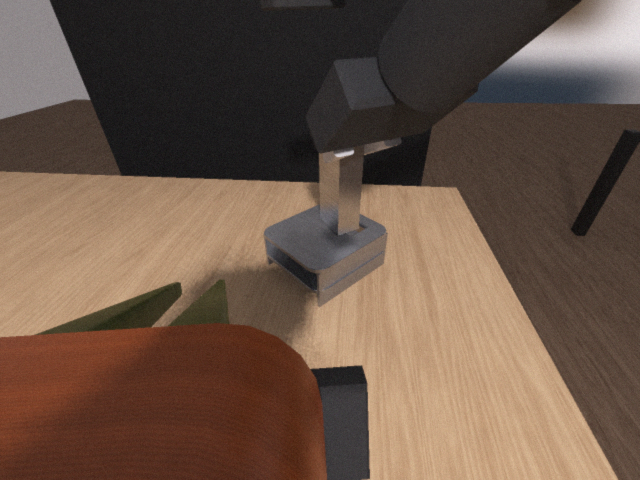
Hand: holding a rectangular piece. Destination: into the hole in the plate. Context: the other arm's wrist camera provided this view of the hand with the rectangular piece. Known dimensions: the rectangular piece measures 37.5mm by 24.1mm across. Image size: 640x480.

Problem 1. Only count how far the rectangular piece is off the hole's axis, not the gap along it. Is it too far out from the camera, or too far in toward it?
Too far in toward the camera, 13 mm.
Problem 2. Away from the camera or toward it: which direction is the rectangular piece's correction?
Away from the camera.
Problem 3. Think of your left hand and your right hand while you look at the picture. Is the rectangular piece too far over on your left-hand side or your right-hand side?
It's too far over on the left-hand side.
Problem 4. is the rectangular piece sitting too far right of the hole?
no
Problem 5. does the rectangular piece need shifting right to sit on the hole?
yes
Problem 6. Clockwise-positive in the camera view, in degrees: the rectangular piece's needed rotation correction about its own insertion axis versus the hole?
-14°
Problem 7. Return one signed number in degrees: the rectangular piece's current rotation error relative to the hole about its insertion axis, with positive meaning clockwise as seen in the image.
14
